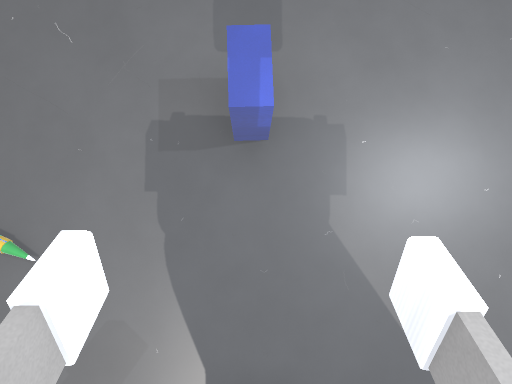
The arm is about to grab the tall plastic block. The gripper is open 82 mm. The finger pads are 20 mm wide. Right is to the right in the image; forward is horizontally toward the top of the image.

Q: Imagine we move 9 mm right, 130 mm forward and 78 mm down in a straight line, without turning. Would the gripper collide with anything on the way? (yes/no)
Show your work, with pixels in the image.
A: Path of the gripper's tip: (250, 265) to (266, 19)
Height above the table: 140 mm to 62 mm
Nothing is in the way.
Answer: no
